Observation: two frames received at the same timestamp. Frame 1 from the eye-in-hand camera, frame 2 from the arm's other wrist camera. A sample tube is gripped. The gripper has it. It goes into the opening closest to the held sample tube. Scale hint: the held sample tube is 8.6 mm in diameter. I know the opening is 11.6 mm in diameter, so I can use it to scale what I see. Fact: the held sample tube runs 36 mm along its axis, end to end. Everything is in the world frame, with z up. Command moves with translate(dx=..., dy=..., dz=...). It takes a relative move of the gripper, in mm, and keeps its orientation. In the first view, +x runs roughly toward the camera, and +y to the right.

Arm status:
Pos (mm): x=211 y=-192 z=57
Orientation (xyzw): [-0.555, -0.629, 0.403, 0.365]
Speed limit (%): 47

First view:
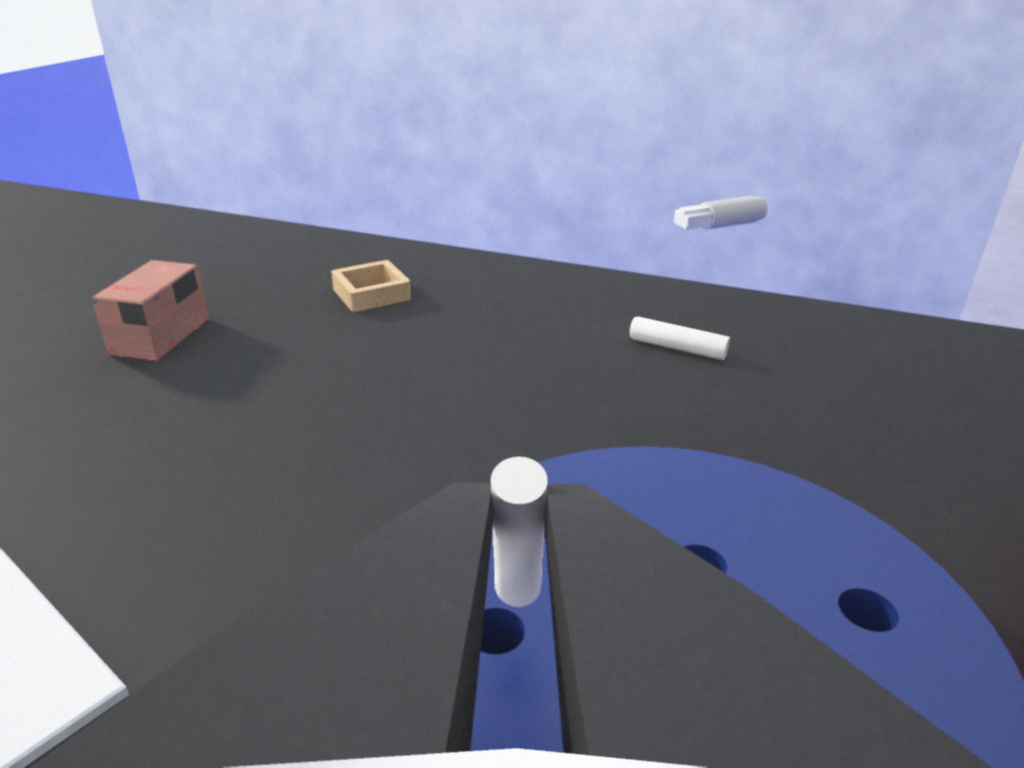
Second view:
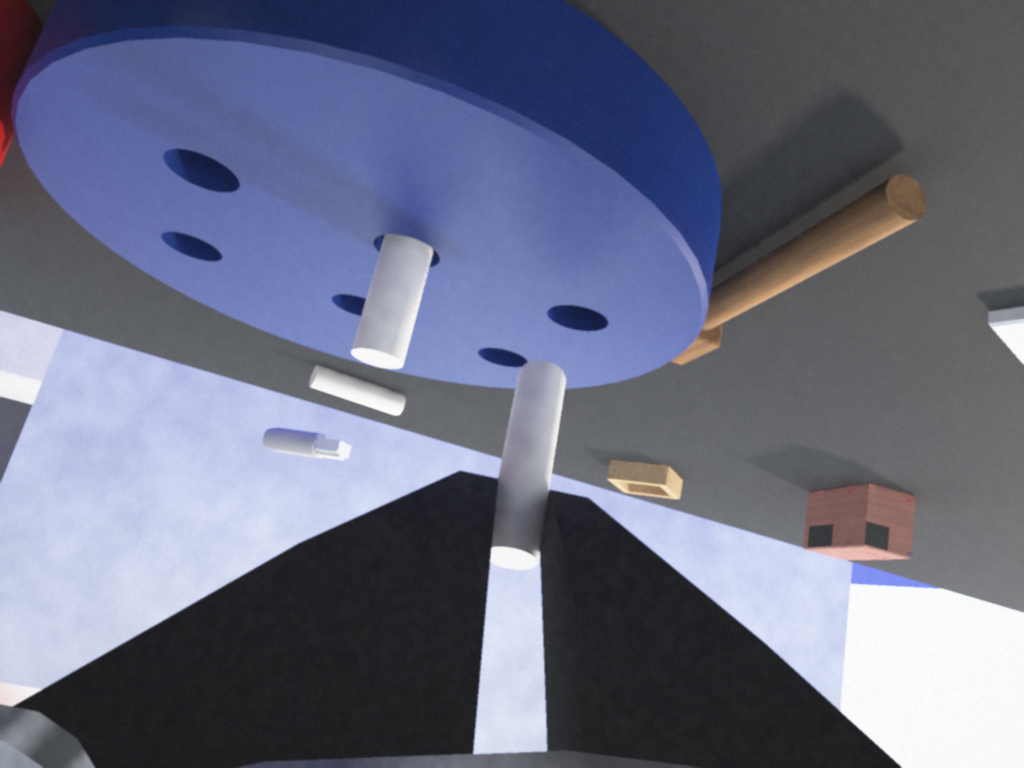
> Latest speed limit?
47%
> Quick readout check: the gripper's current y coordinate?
-192
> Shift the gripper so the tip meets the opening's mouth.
translate(dx=1, dy=-4, dz=-12)
